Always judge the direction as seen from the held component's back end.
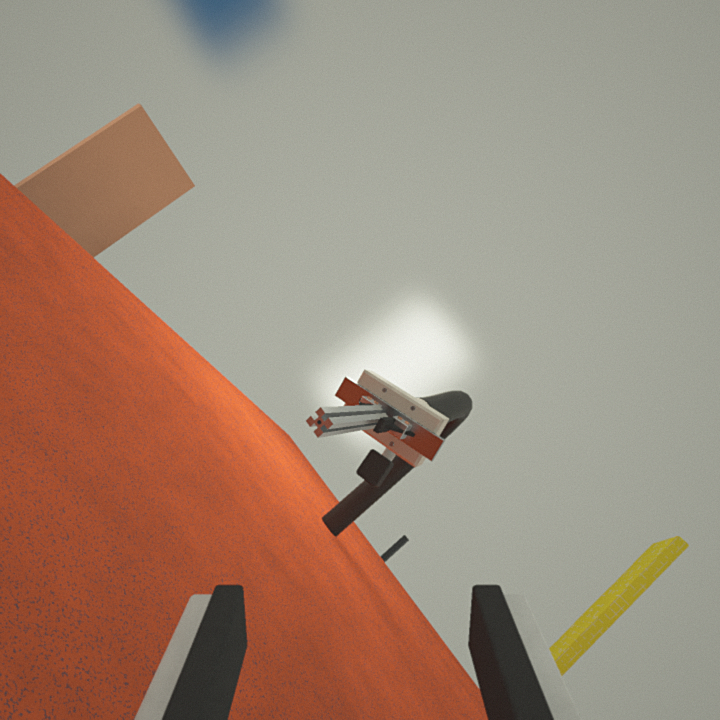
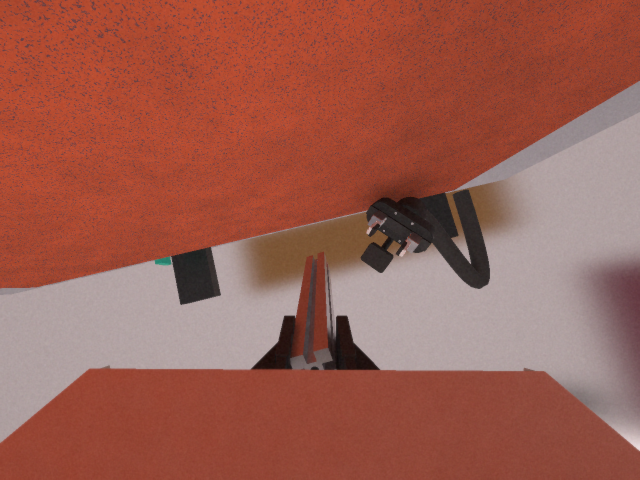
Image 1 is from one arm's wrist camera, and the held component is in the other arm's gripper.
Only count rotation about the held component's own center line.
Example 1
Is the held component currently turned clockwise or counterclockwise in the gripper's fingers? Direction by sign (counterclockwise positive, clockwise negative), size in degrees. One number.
19
